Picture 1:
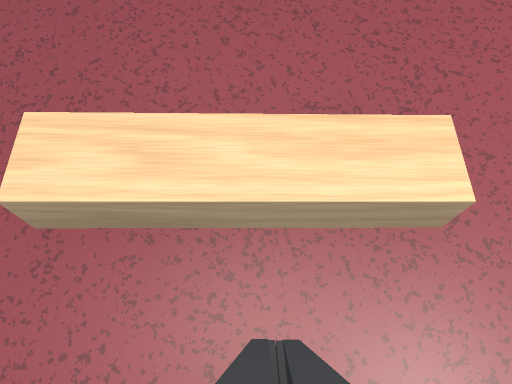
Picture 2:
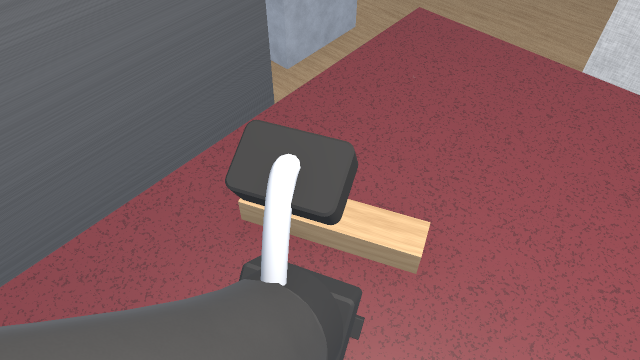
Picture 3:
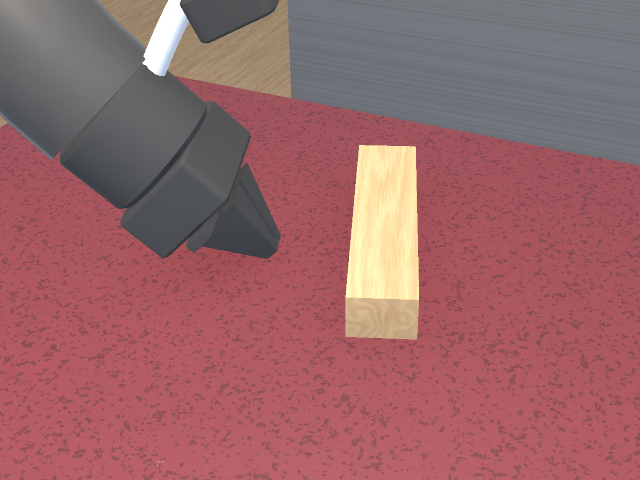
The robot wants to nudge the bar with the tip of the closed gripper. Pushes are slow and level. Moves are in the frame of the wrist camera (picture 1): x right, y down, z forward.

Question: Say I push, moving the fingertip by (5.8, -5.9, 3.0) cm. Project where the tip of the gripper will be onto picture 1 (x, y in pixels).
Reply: (411, 175)

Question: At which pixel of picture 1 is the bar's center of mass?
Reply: (241, 172)

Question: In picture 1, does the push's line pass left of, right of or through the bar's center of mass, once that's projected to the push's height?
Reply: Right of it

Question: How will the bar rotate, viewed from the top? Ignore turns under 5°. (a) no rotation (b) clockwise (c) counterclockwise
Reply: c
